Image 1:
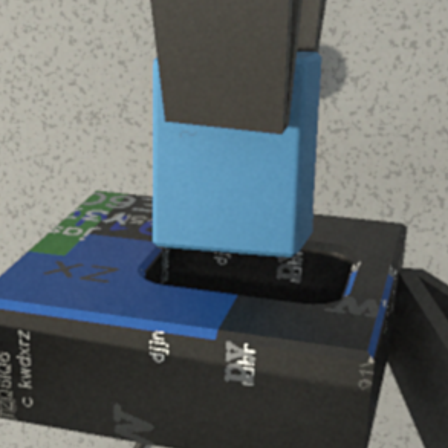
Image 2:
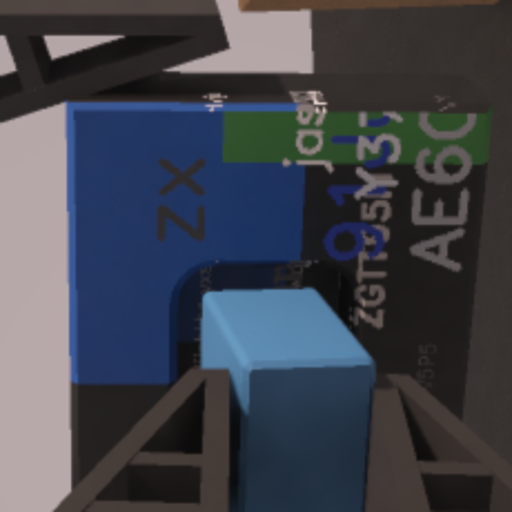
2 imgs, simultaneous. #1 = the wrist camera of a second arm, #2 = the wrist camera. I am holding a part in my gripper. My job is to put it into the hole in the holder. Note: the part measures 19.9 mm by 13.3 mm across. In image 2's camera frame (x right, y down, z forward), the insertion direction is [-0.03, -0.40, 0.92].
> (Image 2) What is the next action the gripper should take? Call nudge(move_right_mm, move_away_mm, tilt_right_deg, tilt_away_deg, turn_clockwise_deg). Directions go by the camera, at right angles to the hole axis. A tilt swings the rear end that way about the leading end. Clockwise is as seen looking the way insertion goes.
nudge(0.7, 2.5, -7, 1, 0)
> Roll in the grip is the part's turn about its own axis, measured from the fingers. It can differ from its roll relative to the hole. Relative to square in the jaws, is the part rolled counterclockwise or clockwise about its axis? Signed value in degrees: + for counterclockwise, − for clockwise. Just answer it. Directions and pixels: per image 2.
0
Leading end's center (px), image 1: (233, 240)
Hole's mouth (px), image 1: (250, 263)
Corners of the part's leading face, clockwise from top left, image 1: (156, 245), (180, 226), (308, 235), (292, 257)
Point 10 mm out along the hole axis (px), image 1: (254, 195)
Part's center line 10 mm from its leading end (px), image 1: (235, 168)
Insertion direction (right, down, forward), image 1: [0.00, 0.90, 0.43]
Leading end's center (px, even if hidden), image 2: (257, 371)
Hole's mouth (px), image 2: (264, 378)
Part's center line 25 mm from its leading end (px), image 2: (306, 455)
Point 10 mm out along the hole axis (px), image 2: (272, 412)
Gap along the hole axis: 4 mm
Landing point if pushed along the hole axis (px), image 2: (254, 360)
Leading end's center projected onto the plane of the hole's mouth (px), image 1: (232, 264)
